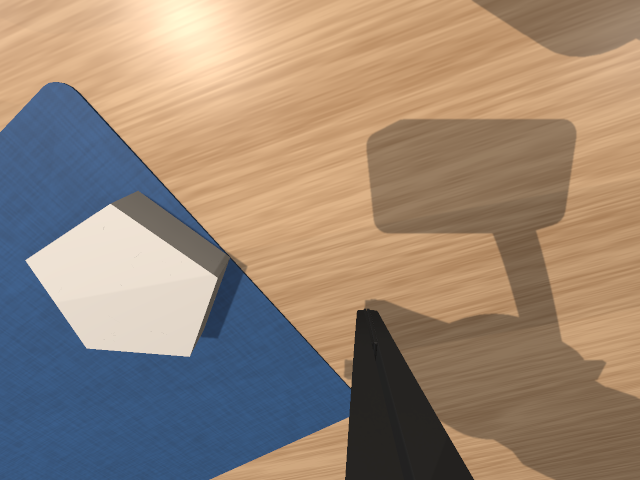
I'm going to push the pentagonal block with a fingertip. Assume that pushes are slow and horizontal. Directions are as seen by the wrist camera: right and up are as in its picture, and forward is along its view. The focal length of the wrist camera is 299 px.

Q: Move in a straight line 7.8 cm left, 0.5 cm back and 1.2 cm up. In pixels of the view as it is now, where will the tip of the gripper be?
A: [185, 292]

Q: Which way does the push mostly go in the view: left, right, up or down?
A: left

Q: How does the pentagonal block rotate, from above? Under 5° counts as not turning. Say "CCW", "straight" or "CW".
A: straight

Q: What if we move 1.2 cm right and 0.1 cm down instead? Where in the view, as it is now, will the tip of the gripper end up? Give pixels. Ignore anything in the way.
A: [393, 320]
